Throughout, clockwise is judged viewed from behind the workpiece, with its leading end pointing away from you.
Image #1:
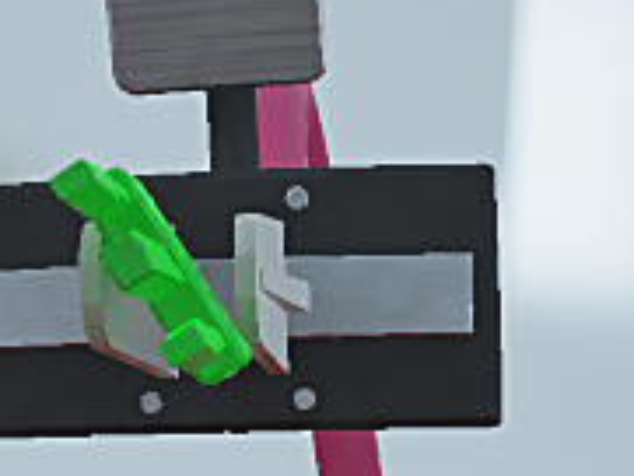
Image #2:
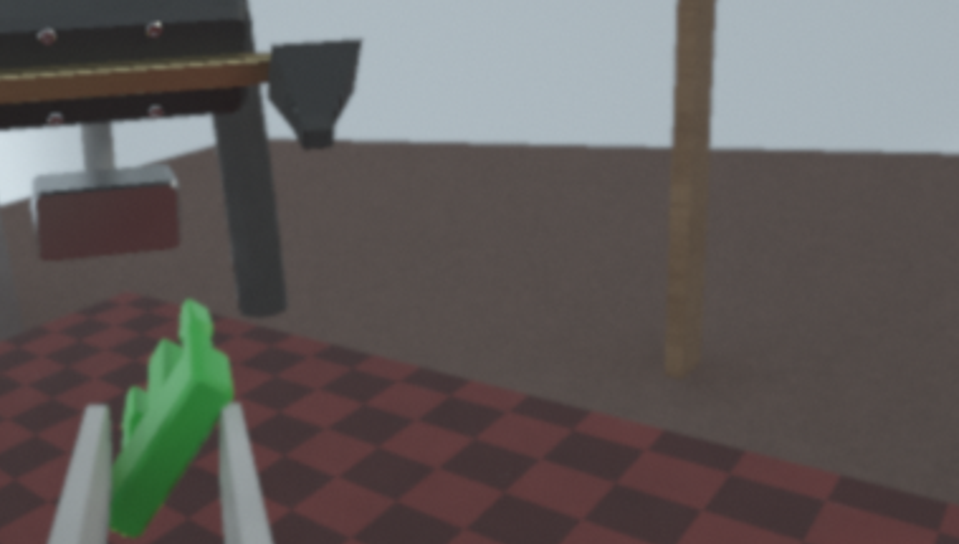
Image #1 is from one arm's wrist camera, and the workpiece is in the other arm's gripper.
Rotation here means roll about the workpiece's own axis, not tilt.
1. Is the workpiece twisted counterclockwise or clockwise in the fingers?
Clockwise
